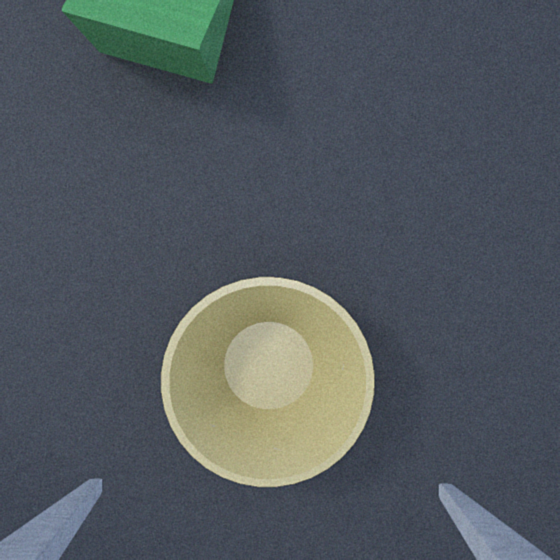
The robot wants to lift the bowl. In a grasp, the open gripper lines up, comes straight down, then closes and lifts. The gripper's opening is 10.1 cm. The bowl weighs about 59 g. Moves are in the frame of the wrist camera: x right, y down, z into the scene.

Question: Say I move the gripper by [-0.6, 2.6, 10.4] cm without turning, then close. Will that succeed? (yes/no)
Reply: no

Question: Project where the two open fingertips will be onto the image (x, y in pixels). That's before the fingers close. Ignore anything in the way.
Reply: [162, 454] and [364, 457]

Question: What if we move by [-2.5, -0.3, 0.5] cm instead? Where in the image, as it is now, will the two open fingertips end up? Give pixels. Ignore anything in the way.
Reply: [26, 470] and [353, 475]

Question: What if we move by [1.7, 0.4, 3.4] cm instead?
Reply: [180, 459] and [455, 463]
